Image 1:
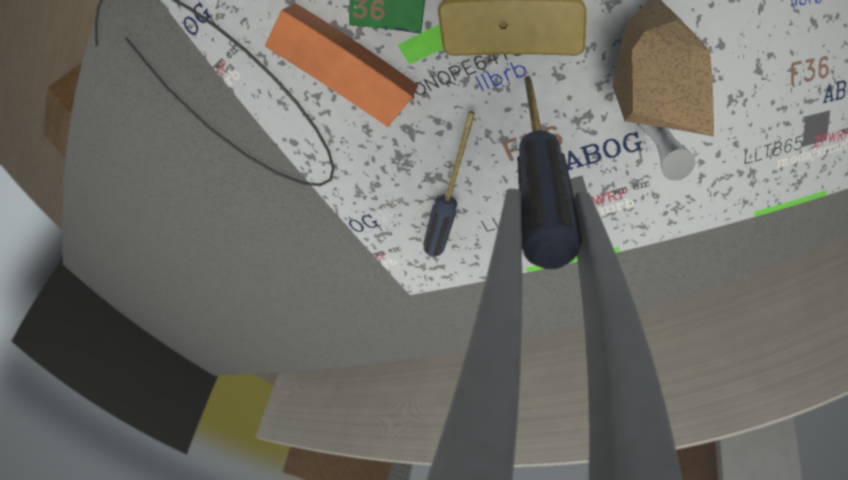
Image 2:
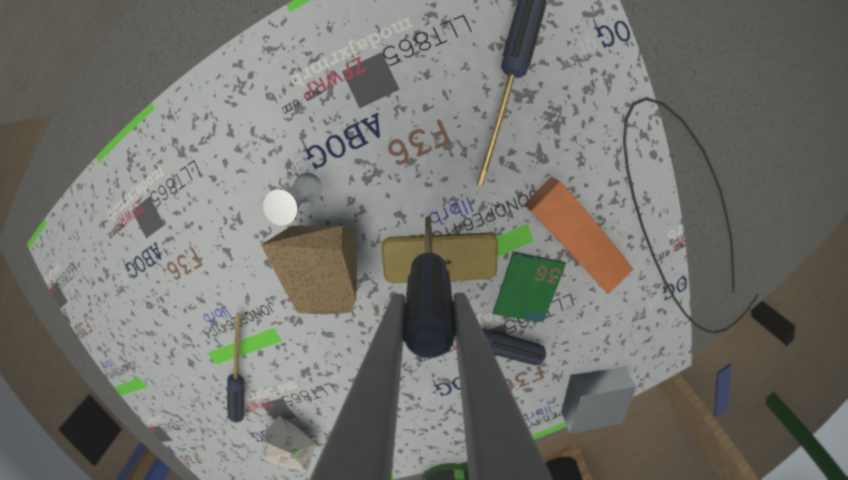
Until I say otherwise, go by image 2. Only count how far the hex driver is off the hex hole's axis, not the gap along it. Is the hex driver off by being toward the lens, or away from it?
Toward the lens, 31.7 mm.
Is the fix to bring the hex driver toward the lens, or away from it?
Away from the lens, 31.7 mm.
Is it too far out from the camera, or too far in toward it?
Too far in toward the camera, 31.7 mm.
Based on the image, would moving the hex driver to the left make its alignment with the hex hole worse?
Yes
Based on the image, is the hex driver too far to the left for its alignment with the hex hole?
Yes
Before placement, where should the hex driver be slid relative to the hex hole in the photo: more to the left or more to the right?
It should be slid more to the right.
